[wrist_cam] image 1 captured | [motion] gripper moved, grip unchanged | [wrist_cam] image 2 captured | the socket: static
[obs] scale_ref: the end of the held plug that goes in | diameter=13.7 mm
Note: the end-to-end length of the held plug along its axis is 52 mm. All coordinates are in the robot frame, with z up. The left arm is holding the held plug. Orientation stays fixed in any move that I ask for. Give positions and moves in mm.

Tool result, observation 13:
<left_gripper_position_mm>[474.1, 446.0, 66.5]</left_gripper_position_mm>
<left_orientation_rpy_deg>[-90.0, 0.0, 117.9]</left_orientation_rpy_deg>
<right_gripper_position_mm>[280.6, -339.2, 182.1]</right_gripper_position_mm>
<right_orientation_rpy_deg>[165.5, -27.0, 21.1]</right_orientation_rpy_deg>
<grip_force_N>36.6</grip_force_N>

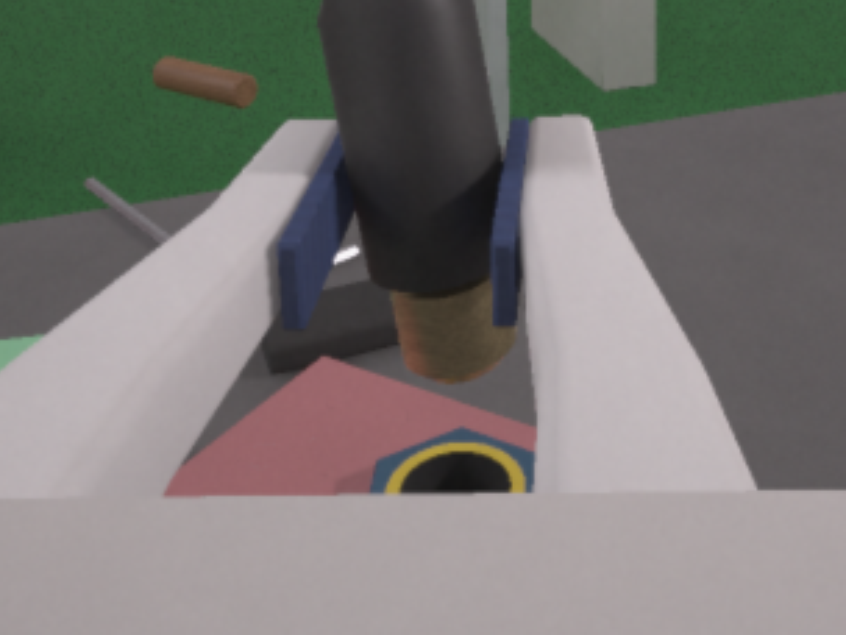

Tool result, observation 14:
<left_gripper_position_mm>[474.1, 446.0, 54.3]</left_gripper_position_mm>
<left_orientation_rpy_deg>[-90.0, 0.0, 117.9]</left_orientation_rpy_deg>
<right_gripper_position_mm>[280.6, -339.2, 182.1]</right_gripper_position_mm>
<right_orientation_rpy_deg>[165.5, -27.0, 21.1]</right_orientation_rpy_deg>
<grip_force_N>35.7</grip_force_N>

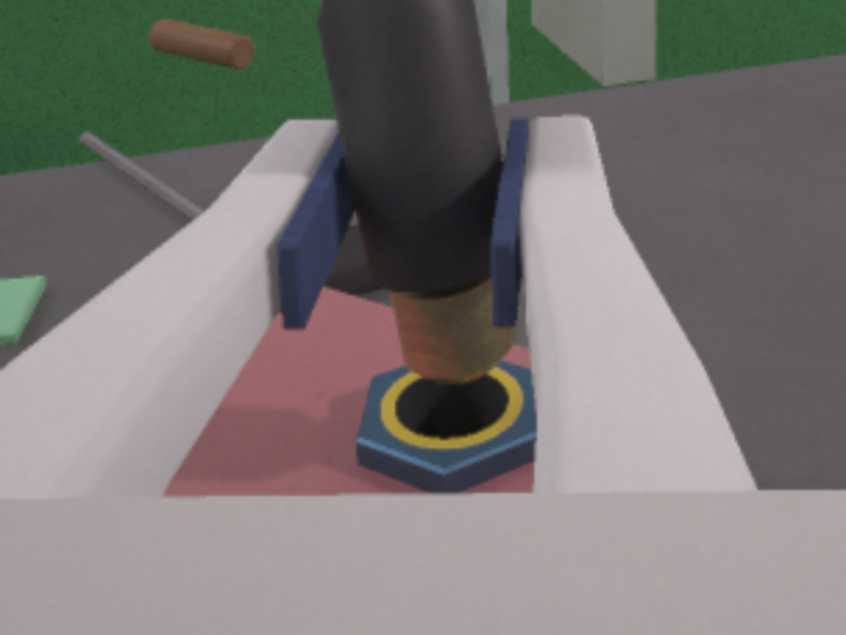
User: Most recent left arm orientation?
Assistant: [-90.0, 0.0, 117.9]
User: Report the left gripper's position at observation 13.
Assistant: [474.1, 446.0, 66.5]
